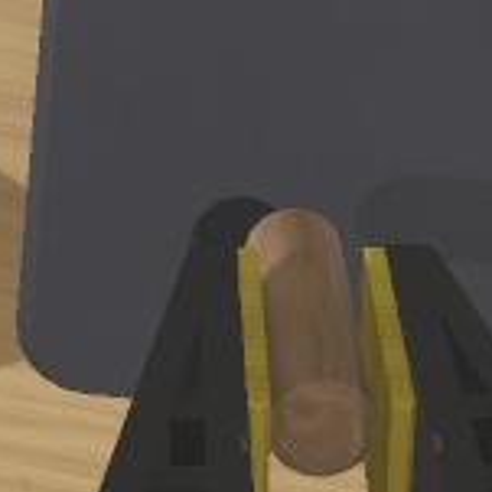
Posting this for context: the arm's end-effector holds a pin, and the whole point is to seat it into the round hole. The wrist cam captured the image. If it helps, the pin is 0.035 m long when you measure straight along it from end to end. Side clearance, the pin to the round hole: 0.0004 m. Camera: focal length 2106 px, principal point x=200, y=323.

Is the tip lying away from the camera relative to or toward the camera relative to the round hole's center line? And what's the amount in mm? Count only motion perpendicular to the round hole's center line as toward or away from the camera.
Toward, 3.1 mm
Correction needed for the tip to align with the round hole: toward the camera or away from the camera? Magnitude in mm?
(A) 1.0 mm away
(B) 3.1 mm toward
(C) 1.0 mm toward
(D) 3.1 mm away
D
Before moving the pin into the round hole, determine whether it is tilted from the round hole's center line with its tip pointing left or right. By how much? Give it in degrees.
Left, 1°
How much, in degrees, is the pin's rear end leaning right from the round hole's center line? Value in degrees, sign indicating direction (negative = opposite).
+1
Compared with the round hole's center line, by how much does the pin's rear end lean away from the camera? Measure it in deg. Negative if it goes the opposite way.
-1
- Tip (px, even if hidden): x=291, y=246
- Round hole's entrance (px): x=242, y=243
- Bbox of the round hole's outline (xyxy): [192, 198, 291, 287]
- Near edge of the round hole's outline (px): x=237, y=199
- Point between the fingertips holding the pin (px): x=308, y=335
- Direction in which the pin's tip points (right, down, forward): [-0.03, -0.46, 0.89]
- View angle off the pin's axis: 26°
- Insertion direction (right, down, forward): [-0.01, -0.47, 0.88]
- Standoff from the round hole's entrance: 7.7 mm
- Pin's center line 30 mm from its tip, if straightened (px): x=310, y=410
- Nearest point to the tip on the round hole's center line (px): x=244, y=279
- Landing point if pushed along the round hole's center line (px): x=287, y=210
